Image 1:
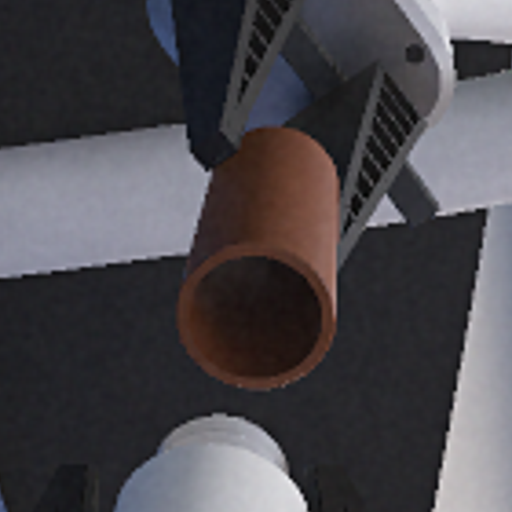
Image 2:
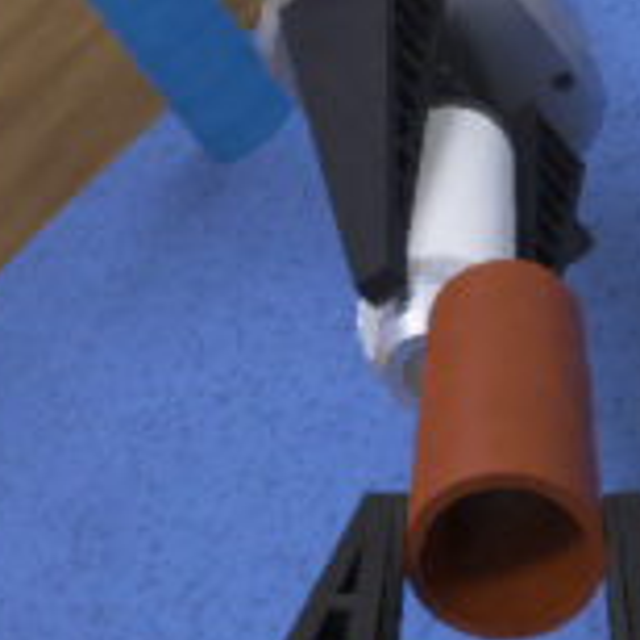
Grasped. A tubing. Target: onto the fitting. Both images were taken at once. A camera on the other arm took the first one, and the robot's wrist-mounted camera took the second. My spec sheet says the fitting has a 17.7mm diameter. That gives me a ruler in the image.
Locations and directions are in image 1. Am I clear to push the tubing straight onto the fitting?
Not yet. Shift the tubing 1.3 mm left and 16.2 mm away from the camera. Then push it straight on.
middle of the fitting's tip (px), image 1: x=223, y=461
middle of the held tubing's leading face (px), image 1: x=254, y=318
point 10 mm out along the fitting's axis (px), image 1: x=228, y=425
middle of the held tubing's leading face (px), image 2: x=505, y=331
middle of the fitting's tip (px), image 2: x=431, y=374
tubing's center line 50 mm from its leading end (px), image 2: x=505, y=536
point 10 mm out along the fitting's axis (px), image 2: x=428, y=408
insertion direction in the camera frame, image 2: [-0.02, -0.54, 0.84]
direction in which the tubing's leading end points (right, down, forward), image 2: [-0.02, -0.54, 0.84]
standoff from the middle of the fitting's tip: 10.9 mm
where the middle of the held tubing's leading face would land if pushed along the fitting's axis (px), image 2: x=505, y=296
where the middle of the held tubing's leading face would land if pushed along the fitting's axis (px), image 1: x=249, y=353
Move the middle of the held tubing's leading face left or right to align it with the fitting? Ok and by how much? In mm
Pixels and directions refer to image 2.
left, 10.0 mm
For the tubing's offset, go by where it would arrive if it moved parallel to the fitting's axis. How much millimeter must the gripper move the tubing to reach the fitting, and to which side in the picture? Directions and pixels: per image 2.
10.0 mm to the left
